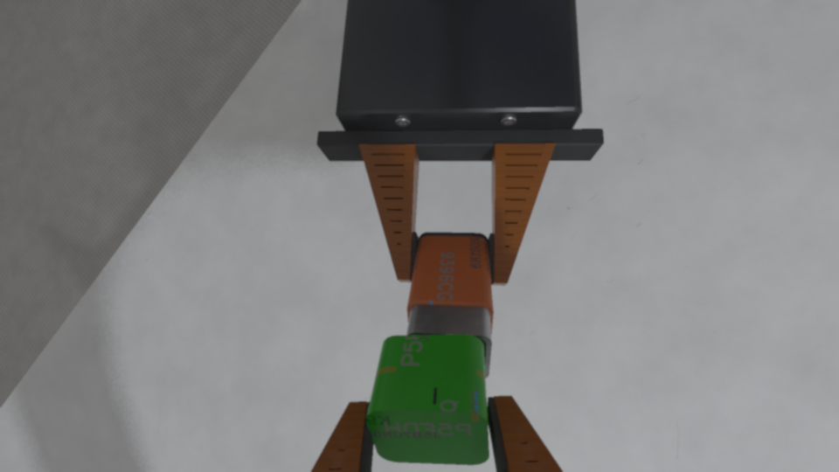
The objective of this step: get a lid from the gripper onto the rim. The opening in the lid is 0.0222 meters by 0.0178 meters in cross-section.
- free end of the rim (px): (448, 357)
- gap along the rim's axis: 1.6 mm
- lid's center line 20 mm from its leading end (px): (429, 438)
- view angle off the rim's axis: 51°
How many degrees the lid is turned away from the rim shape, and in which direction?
5° counterclockwise
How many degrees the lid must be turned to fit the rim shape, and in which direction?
5° clockwise
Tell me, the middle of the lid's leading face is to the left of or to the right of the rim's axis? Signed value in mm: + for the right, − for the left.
-3.4
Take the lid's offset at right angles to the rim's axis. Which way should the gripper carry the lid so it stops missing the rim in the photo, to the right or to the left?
It should carry it to the right.
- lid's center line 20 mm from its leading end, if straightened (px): (428, 438)
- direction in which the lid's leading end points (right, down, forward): [0.09, -0.56, 0.82]
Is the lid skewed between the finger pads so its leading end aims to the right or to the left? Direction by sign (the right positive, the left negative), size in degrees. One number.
+6
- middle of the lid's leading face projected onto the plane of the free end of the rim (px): (435, 356)
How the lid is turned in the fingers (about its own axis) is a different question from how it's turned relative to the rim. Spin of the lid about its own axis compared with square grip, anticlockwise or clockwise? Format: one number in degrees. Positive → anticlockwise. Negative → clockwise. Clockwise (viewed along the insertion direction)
+5
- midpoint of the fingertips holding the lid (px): (430, 407)
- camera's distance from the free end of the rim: 10.6 cm
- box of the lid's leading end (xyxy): [379, 333, 485, 387]
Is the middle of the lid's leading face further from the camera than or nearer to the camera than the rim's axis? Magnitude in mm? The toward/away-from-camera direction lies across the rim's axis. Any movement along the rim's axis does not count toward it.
further, 0.3 mm
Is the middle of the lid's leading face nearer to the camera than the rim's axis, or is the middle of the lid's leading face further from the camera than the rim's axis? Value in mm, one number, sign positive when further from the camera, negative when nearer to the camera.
+0.3
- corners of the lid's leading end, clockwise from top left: (379, 334), (483, 333), (485, 387), (393, 386)
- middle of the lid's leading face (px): (434, 361)
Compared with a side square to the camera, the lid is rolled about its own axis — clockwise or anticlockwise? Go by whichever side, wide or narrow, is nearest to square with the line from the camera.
anticlockwise
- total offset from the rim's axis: 3.4 mm
